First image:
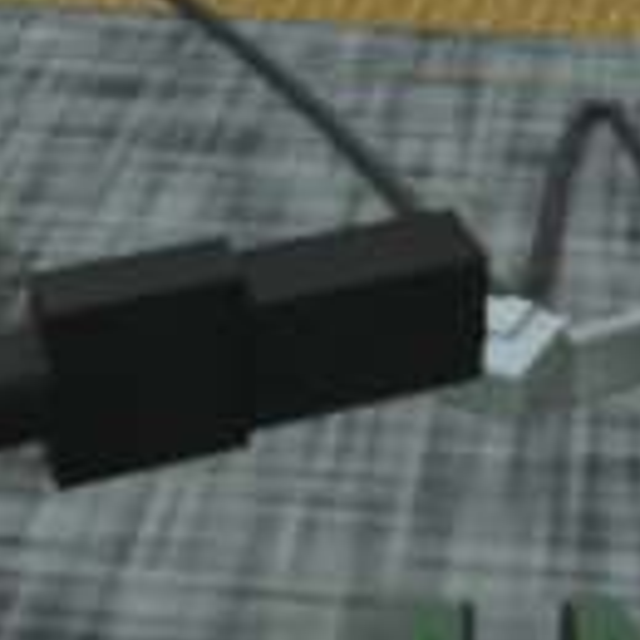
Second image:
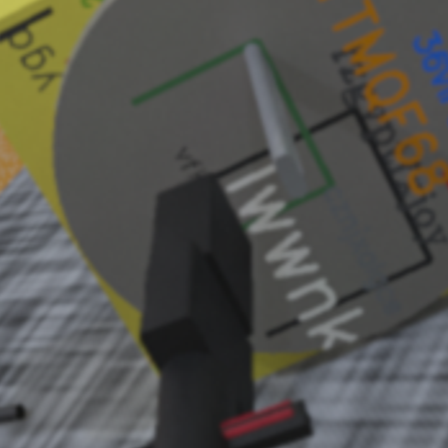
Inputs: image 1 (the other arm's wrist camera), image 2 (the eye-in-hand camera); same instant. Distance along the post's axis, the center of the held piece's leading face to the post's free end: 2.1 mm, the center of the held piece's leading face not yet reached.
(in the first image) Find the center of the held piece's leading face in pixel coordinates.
(468, 292)

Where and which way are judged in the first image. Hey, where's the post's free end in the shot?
(566, 370)

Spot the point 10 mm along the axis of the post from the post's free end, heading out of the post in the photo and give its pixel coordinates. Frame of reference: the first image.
(459, 403)

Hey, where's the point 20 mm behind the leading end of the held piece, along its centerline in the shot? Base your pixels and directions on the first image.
(248, 339)

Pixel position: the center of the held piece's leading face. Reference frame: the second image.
(204, 220)

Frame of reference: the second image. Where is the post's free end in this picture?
(291, 176)

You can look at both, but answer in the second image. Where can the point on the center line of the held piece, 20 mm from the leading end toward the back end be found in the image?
(201, 300)

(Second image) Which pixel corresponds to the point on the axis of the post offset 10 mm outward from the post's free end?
(300, 210)

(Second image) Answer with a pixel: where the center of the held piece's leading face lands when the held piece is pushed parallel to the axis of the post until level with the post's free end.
(203, 212)

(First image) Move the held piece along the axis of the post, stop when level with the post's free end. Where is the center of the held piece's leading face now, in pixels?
(489, 286)

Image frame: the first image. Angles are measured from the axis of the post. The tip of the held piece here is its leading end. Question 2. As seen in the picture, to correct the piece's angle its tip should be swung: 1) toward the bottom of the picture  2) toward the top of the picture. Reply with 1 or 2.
2

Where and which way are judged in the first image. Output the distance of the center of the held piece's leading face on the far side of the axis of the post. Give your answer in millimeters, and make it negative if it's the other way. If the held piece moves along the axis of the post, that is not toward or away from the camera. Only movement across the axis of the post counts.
+9.7

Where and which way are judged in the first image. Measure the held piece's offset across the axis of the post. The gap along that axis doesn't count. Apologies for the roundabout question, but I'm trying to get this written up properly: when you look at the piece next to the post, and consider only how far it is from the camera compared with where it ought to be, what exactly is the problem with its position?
It's too far from the camera

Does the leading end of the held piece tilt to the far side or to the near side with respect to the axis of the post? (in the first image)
near side

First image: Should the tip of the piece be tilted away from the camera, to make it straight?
Yes

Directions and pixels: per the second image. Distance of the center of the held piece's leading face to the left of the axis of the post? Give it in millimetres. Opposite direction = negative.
+12.7
